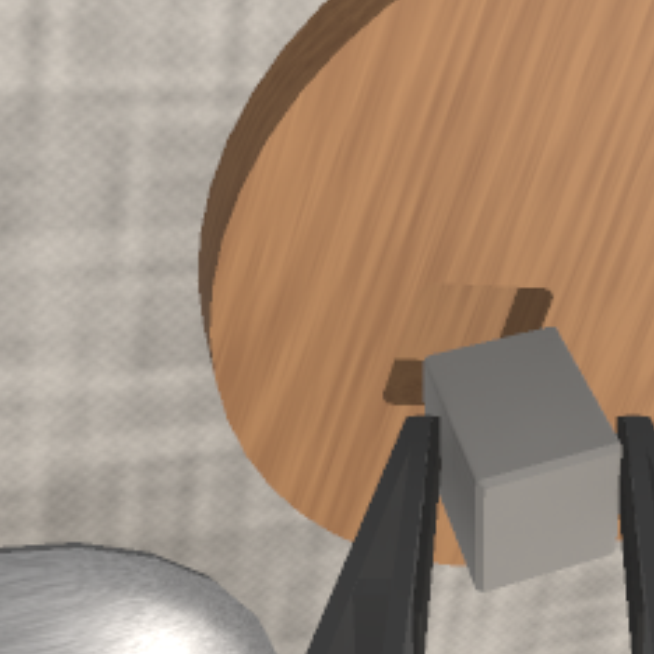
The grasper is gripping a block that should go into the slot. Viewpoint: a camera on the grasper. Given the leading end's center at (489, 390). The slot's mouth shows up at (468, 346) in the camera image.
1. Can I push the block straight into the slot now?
No. Turn the block 18 degrees clockwise, as seen from its tail end. Then slide it straight in.
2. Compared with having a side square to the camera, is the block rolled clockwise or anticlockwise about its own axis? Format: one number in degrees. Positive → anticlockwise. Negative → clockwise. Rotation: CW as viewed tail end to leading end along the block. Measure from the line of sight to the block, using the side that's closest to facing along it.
-19
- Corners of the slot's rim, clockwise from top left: (421, 282), (556, 289), (511, 405), (379, 404)
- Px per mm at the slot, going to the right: 8.2
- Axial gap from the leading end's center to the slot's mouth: 0.79 cm
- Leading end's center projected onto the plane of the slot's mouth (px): (468, 346)
